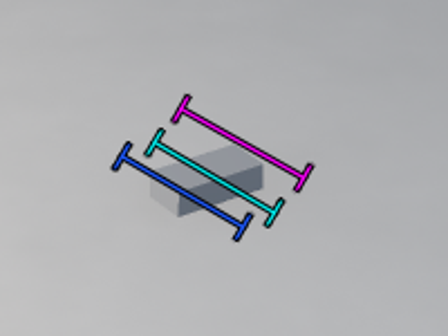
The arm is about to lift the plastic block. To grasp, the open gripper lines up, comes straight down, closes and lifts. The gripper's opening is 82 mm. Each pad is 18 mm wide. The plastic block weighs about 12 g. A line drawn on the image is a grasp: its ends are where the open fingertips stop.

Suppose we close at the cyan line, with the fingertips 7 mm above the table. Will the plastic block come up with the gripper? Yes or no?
Yes
